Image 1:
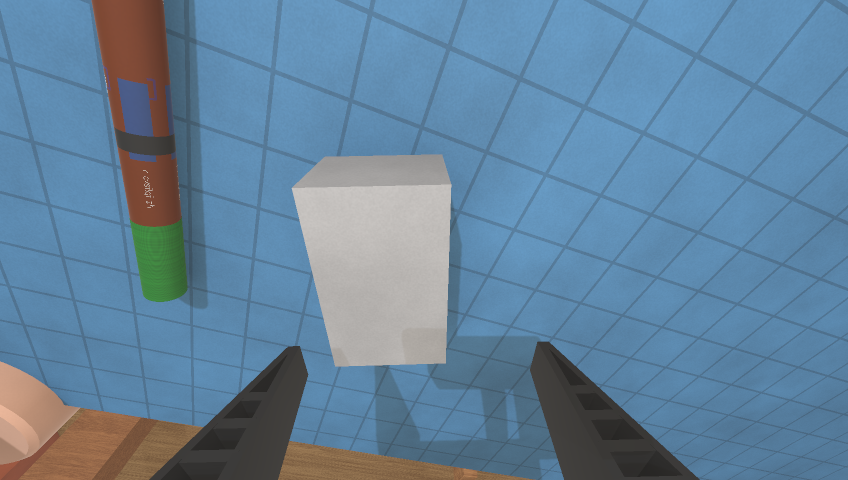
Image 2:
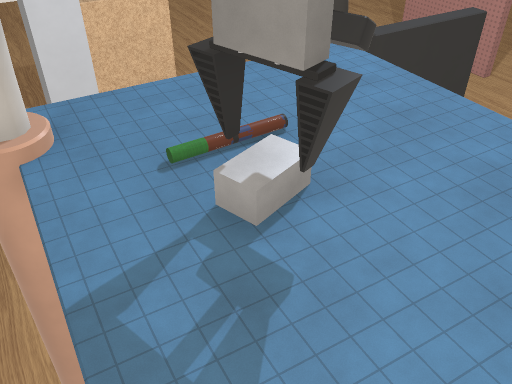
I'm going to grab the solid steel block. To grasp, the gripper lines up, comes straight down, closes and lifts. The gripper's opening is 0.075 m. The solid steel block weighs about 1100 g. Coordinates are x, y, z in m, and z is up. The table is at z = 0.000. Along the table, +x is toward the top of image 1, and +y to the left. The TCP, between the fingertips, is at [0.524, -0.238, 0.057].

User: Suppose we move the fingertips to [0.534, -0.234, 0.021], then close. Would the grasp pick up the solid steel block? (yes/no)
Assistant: yes

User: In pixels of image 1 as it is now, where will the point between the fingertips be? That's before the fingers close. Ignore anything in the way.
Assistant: [409, 271]

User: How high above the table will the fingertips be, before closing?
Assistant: 0.021 m

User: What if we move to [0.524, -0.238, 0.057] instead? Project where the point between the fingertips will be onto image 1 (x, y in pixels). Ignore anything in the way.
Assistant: [419, 357]

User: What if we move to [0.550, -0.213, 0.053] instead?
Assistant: [334, 291]

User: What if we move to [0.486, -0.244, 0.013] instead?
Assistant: [430, 338]

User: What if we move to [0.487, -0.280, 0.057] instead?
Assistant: [527, 420]

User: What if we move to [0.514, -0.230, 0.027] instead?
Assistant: [401, 316]

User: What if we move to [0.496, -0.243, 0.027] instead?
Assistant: [429, 345]
